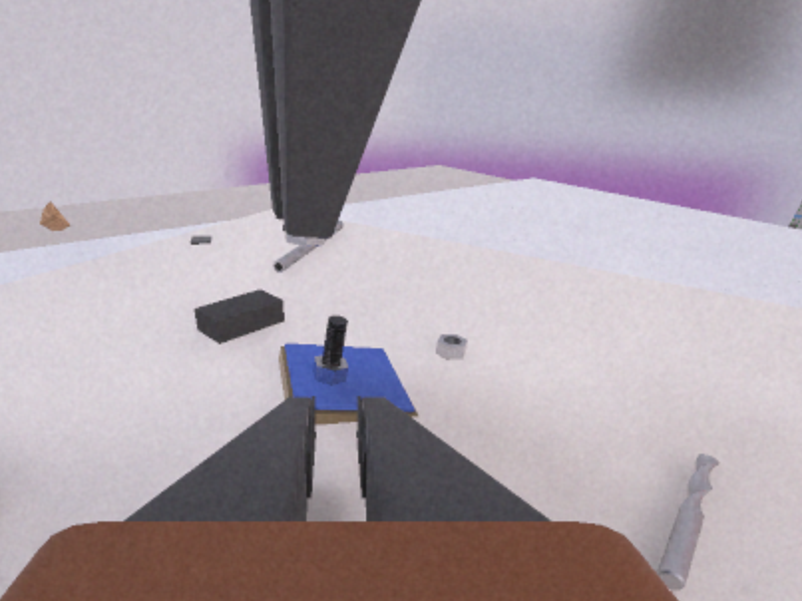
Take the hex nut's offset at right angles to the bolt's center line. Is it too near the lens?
Yes

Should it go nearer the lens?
No

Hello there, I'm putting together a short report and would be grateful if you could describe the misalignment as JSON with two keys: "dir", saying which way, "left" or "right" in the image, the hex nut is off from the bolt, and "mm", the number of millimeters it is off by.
{"dir": "left", "mm": 15.8}

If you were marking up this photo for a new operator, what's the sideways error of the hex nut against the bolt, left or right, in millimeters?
Left, 15.8 mm

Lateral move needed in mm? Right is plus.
15.8 mm
